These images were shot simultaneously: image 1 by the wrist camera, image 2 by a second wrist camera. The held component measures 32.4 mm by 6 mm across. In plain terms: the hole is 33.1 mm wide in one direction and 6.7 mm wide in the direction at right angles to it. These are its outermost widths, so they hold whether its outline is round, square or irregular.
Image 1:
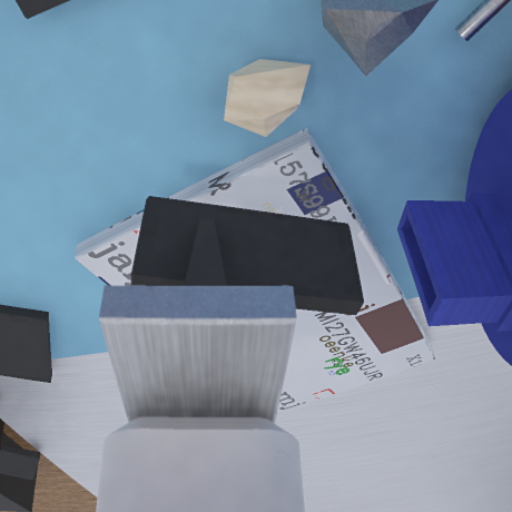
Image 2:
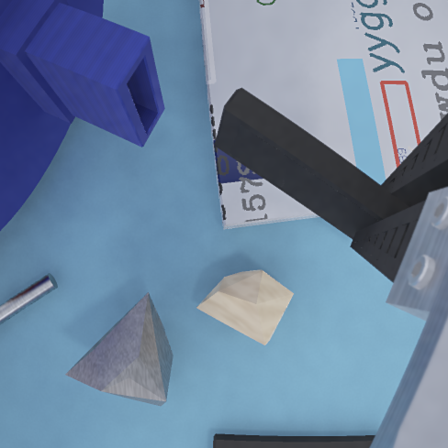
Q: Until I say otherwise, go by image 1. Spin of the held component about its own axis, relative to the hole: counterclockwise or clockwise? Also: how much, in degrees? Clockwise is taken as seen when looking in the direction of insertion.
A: 1.7 deg counterclockwise
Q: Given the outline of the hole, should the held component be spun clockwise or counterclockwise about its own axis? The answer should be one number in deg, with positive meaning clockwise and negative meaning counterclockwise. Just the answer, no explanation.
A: 1.7
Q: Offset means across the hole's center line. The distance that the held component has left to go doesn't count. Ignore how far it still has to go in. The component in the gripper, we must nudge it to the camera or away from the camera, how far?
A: To the camera, 4 mm.
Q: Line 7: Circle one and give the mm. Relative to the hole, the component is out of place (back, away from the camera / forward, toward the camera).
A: Back, away from the camera, 4 mm
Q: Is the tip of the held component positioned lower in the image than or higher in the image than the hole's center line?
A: lower
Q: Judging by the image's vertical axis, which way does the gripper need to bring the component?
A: Up
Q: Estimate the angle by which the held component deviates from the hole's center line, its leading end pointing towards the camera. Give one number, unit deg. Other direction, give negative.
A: -3.0
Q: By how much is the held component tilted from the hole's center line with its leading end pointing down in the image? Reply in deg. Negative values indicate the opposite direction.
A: 7.4
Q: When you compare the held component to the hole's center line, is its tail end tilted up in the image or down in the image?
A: up
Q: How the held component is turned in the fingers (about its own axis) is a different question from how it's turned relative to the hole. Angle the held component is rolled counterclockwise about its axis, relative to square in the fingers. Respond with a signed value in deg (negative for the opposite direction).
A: 0.3
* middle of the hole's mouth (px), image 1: [417, 260]
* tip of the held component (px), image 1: [354, 267]
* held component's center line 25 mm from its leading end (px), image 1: [274, 257]
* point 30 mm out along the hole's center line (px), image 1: [322, 261]
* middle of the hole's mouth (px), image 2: [145, 100]
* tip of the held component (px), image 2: [224, 119]
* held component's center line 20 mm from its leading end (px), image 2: [292, 165]
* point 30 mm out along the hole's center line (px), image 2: [257, 152]
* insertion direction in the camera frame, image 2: [-0.89, -0.43, -0.18]
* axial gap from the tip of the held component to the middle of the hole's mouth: 19 mm
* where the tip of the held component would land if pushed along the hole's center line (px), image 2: [155, 88]
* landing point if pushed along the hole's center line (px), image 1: [411, 266]
